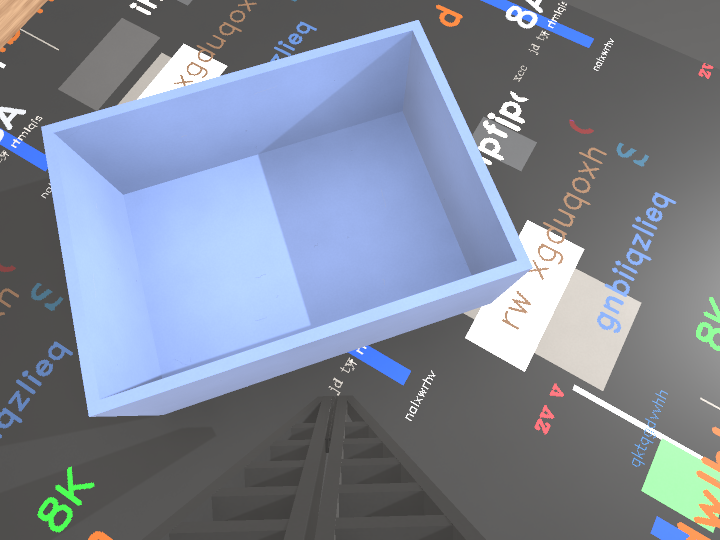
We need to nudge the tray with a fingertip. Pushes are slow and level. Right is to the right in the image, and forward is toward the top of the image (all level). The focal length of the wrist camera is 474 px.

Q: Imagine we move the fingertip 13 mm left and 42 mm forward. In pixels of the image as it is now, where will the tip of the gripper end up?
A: (301, 281)

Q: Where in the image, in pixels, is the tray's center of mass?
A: (289, 229)

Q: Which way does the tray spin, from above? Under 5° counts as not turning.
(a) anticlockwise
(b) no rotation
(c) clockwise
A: b
